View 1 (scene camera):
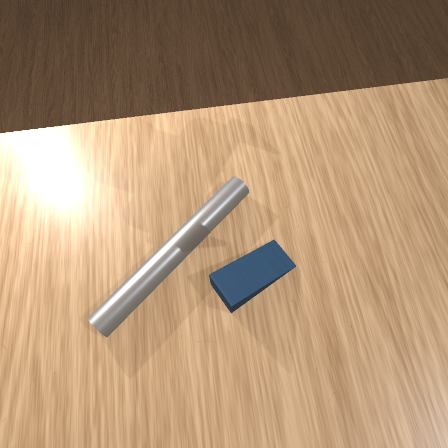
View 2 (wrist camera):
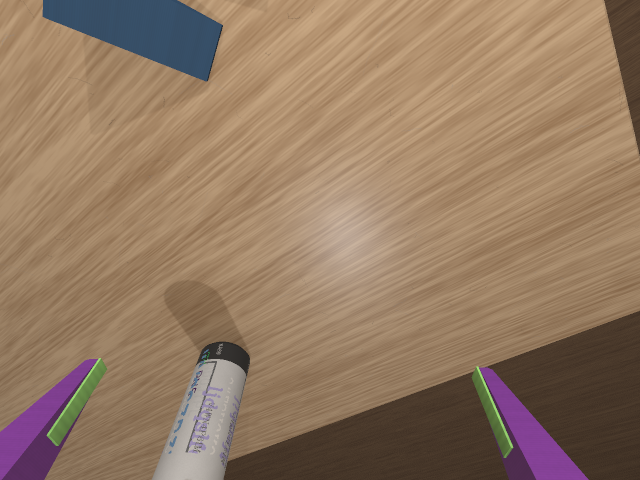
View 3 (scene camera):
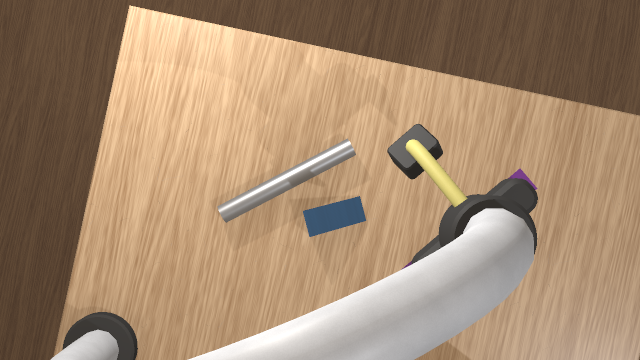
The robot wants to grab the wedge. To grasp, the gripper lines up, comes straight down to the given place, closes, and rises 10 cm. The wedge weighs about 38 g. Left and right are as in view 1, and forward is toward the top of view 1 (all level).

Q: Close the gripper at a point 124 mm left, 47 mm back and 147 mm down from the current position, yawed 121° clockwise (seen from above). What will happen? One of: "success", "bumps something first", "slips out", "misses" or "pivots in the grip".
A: success
